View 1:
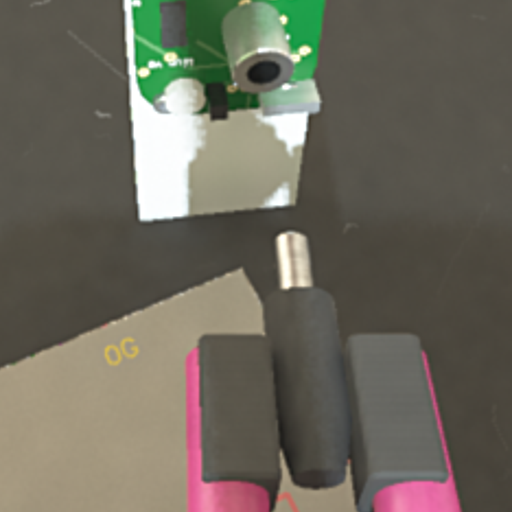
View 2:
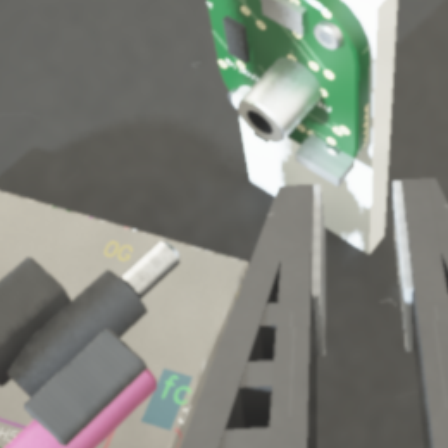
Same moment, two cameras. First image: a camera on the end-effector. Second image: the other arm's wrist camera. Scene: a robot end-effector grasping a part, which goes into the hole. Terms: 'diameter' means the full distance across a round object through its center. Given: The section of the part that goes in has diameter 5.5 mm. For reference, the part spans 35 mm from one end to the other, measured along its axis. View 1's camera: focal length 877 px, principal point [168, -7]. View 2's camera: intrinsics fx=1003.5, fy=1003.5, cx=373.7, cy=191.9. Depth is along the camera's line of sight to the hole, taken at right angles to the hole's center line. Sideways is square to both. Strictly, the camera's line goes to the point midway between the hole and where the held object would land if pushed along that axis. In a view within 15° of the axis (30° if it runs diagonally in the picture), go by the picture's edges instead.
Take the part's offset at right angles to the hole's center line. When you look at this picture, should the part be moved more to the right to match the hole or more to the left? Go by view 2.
left

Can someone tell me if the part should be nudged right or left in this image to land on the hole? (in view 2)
It should be nudged left.

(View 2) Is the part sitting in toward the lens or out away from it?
out

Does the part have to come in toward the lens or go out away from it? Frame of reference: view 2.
in
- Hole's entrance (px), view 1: [263, 72]
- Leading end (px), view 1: [290, 239]
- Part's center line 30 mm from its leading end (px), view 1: [314, 441]
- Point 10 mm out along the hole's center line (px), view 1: [275, 117]
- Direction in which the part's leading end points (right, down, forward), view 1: [0.00, -0.66, 0.75]
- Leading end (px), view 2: [172, 249]
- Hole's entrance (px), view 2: [259, 122]
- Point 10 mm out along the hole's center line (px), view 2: [225, 159]
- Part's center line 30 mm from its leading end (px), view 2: [42, 368]
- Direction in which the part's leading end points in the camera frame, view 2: [0.65, -0.65, 0.39]
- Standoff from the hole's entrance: 26.4 mm
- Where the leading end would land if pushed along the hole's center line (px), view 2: [261, 149]
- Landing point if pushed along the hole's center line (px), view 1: [258, 110]

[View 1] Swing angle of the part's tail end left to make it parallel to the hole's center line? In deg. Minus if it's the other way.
-6
